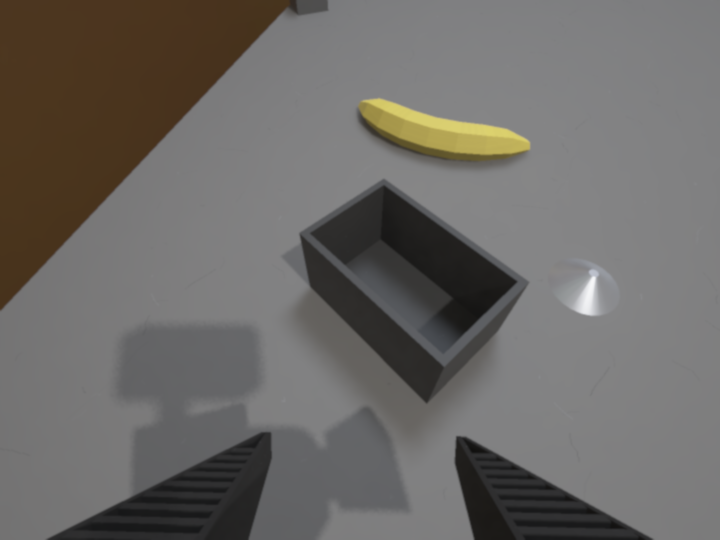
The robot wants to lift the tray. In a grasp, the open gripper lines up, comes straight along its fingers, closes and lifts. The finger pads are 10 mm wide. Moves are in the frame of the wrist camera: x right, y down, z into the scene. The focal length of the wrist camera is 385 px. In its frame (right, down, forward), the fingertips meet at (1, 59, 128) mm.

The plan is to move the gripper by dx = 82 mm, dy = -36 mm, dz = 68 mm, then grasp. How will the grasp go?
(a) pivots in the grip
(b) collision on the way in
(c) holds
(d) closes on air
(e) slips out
b

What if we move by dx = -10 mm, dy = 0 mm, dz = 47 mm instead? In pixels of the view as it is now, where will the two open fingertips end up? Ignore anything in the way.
(272, 398) and (406, 401)

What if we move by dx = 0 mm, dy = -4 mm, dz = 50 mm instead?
(296, 387) and (428, 390)

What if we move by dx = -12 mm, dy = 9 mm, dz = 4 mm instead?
(237, 468) and (416, 472)

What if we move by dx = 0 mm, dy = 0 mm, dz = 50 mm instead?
(296, 396) and (428, 398)
